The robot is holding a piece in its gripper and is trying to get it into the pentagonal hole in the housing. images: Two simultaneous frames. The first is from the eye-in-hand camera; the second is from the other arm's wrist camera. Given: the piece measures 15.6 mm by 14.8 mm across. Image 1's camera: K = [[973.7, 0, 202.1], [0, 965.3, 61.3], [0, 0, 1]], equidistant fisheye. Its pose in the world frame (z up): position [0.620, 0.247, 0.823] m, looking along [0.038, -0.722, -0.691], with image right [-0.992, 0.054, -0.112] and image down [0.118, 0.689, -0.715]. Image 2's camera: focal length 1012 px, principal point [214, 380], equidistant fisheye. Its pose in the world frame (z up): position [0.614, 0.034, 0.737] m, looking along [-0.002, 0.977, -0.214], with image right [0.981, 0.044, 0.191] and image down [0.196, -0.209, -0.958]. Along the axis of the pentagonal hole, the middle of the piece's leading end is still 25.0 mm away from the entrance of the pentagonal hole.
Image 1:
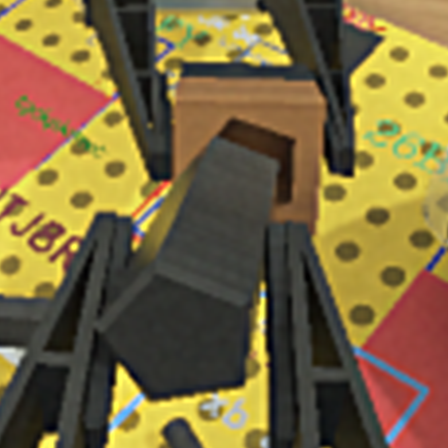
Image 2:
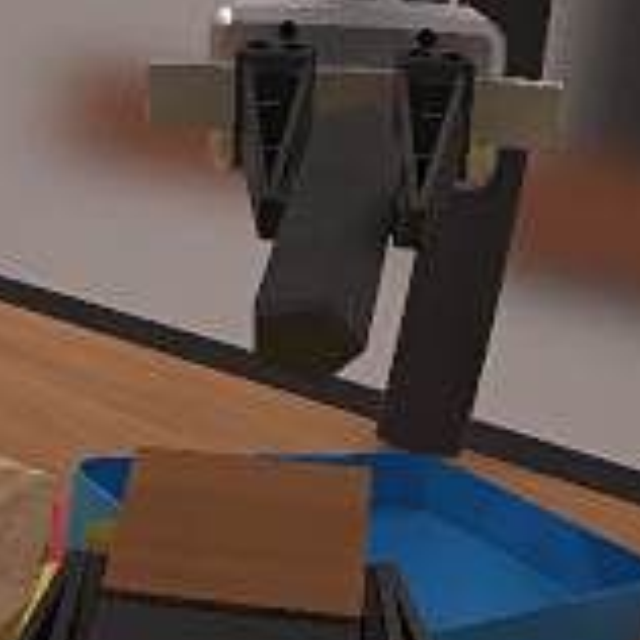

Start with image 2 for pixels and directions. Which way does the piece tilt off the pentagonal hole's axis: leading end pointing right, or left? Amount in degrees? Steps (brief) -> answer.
Leading end at [302, 346]
30 mm back along its center line: [338, 210]
If it were straight, that would be at [318, 208]
The difference has a component of 20.9 px right
At about 6.68 px/mm, that's 20.9 / 6.68 = 3.1 mm
Its rear end leans asin(3.1 / 30) = 6° that way, so its leading end points left
Answer: Left, 6°
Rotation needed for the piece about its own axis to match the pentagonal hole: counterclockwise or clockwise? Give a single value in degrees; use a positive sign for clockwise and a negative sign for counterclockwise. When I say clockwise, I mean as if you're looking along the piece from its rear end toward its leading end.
-2
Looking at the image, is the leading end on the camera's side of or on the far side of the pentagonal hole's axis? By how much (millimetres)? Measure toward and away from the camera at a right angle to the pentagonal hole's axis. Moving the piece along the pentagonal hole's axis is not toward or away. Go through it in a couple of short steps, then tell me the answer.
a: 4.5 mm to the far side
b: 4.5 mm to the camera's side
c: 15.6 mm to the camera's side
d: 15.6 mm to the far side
Image 2: leading end at [302, 346], pentagonal hole at [252, 521]
Image 1: leading end at [229, 188], pentagonal hole at [247, 169]
Let g be the gap along the axis, d the offset away from image 2's camera, and s the offset to the right in image 2
s ≈ 3.1 mm
In image 2 it looks 22.9 mm out along the axis: 0.81 g - 0.59 d + 0.01 s = 22.9
In image 1 it looks 2.4 mm out along the axis: 0.28 g + 0.96 d - 0.07 s = 2.4
Solving: g = 24.9 mm, d = -4.5 mm
Answer: b
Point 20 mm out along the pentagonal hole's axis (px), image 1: [250, 207]
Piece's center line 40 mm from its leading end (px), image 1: [191, 299]
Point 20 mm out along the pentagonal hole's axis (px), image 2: [270, 395]
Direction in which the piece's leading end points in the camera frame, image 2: [-0.25, 0.70, -0.67]
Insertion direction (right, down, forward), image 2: [-0.14, 0.71, -0.69]
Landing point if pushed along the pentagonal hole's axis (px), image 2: [282, 501]
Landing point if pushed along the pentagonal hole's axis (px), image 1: [227, 143]
